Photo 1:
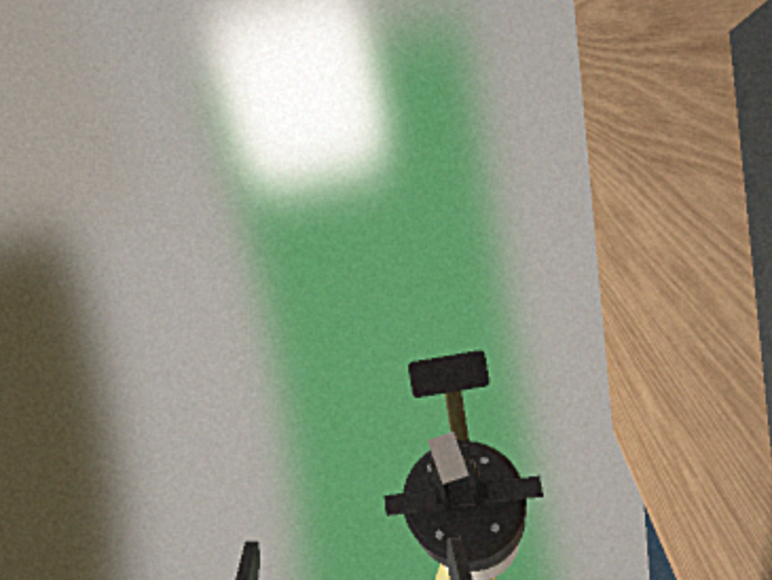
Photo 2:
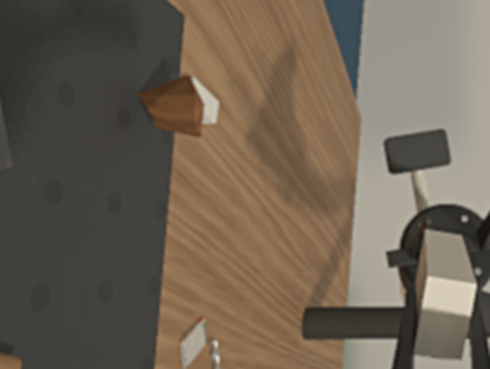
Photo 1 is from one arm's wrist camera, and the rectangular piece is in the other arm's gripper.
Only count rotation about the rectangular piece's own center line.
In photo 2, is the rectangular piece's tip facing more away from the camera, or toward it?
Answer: Away
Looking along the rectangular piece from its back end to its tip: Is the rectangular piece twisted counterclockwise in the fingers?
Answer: No
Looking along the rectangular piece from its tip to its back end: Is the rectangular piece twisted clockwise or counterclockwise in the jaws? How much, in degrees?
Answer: Counterclockwise, 11°
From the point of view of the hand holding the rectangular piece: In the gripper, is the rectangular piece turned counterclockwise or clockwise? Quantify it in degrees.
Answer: Clockwise, 11°
